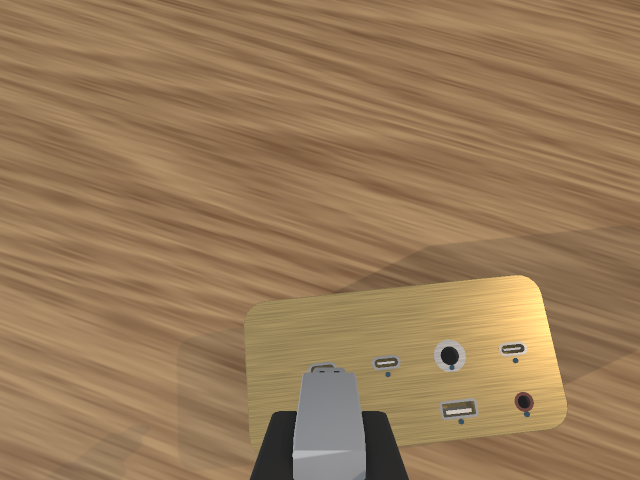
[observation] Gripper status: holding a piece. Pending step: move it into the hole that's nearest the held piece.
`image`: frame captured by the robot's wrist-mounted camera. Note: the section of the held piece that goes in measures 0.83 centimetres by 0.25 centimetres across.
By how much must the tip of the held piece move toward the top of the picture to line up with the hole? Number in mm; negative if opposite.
1.6
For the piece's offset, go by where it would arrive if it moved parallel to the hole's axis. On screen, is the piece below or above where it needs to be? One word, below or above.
below
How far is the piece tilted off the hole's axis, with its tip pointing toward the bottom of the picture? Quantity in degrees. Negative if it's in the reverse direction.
-23
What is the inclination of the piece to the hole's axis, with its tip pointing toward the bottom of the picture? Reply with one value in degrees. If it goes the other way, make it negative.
-23
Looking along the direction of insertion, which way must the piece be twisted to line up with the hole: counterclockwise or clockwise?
counterclockwise
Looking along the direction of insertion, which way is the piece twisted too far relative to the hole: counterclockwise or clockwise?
clockwise
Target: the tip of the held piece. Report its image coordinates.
(329, 371)
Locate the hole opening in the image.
(322, 369)
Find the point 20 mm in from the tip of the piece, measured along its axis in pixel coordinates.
(329, 407)
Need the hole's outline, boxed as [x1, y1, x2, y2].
[310, 364, 334, 374]
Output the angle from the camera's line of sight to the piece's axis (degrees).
22°
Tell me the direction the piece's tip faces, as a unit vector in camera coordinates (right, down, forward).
[0.00, -0.11, 0.99]
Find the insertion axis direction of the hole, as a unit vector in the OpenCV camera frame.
[0.01, 0.28, 0.96]
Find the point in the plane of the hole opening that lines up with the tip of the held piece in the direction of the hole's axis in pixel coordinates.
(331, 373)
